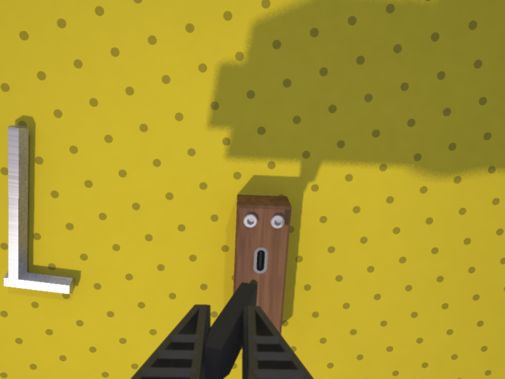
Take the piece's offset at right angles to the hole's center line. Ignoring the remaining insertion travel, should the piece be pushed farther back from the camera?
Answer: Yes.
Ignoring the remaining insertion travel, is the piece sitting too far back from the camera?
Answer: No.
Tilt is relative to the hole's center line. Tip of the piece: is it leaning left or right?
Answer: Right.
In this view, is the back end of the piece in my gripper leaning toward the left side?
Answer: Yes
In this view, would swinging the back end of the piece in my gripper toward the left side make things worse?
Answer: Yes
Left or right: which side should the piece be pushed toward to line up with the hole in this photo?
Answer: right
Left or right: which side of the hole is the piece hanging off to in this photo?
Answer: left
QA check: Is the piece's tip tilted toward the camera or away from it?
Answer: The tip is tilted 11° away from the camera.
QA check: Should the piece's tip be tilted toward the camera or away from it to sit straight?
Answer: The tip should be tilted 11° toward the camera.
